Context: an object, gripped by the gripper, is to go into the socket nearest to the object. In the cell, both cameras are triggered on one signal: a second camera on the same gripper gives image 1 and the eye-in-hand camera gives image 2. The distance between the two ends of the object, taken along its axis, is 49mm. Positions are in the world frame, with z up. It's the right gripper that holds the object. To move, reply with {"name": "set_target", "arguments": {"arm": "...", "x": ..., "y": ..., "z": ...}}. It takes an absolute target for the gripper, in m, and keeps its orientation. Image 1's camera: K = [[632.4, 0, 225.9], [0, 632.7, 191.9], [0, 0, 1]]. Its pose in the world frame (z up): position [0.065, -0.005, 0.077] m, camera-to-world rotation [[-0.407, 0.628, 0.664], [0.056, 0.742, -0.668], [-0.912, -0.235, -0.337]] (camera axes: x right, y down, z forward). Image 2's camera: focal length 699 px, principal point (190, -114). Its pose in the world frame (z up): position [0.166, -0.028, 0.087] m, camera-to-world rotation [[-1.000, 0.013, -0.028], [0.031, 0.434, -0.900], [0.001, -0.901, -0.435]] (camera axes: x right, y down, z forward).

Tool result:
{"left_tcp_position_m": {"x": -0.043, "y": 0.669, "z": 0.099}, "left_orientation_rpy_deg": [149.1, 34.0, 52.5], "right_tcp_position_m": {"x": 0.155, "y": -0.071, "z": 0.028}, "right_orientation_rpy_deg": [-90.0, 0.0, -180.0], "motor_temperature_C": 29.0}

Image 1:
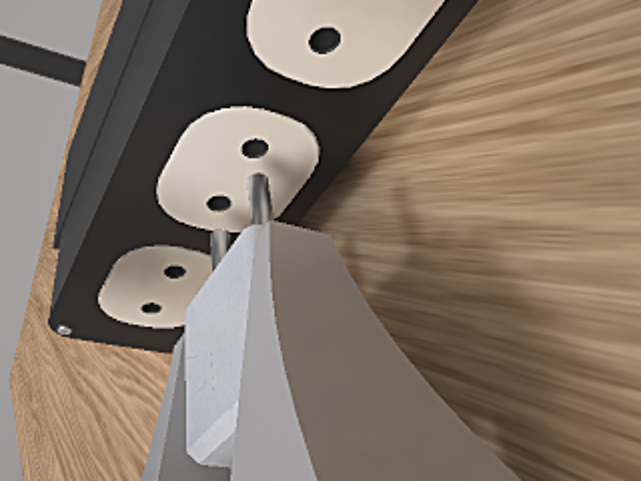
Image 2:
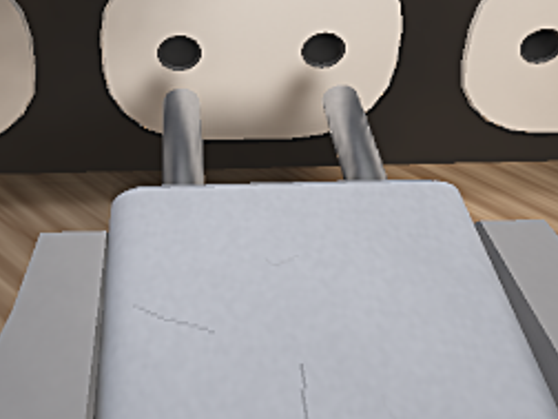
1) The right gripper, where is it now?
{"x": 0.155, "y": -0.071, "z": 0.028}

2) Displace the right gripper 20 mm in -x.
{"name": "set_target", "arguments": {"arm": "right", "x": 0.135, "y": -0.071, "z": 0.028}}

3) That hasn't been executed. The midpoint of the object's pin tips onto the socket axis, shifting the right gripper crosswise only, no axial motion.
{"name": "set_target", "arguments": {"arm": "right", "x": 0.155, "y": -0.071, "z": 0.028}}
